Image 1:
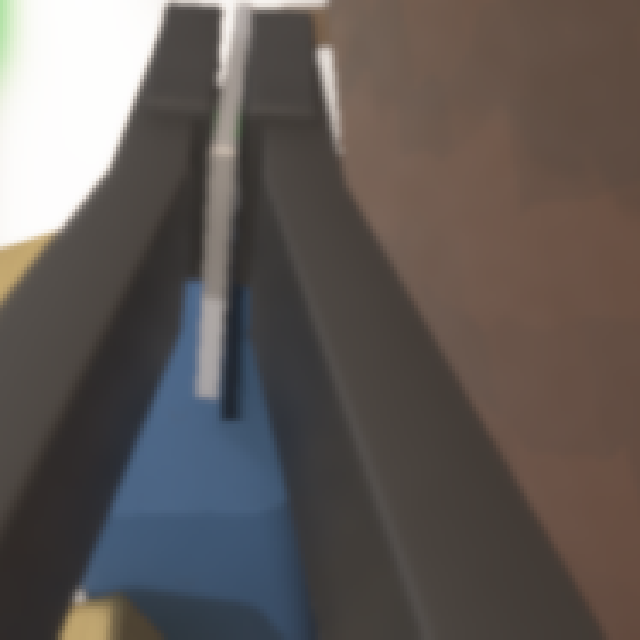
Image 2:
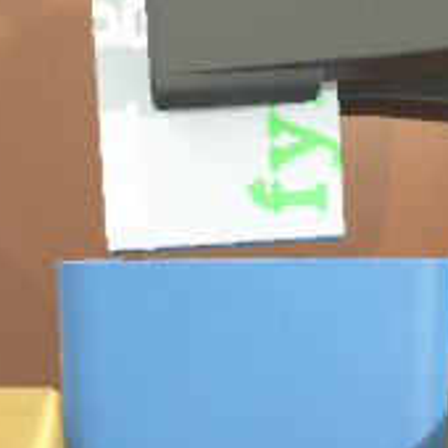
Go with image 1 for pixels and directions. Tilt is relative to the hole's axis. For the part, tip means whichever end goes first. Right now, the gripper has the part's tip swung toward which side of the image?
Left
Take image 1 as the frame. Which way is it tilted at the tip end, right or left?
left
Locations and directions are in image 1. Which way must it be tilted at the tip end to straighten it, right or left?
right
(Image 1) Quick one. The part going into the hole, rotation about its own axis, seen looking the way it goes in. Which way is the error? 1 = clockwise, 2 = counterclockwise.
1
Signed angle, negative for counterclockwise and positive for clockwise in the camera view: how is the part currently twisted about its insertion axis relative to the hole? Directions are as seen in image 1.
2°
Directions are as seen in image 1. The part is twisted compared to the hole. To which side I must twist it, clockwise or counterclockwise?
Counterclockwise
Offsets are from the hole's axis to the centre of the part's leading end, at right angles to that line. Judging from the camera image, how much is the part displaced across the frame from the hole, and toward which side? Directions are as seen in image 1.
1.8 mm toward the left
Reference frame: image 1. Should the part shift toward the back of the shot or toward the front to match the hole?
Toward the front
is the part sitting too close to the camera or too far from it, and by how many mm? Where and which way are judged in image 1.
too far from the camera, 1.1 mm
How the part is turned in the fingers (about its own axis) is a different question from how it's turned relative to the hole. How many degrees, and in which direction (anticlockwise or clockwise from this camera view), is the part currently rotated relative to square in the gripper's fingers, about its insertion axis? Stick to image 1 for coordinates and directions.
2°, clockwise
